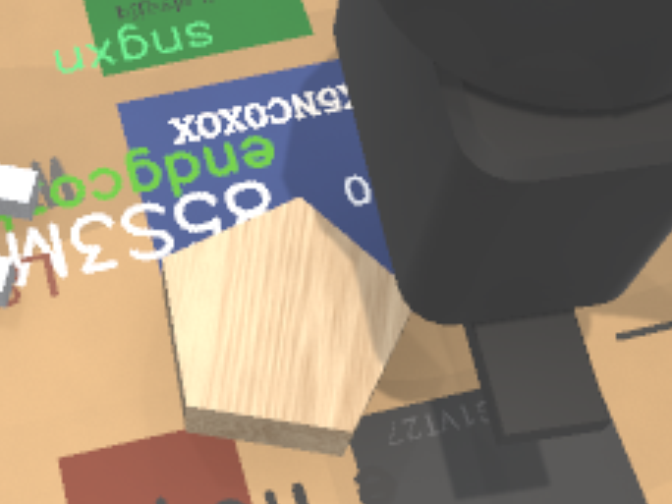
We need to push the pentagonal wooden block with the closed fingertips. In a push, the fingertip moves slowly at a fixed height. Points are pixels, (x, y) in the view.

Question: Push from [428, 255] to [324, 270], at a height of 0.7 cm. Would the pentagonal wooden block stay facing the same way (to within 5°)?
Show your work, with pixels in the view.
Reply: In the view, it goes mostly left.
The center of mass is at [280, 330].
The push's line passes above the center of mass.
Pushing left, above the center of mass, turns it counterclockwise.
Answer: No.
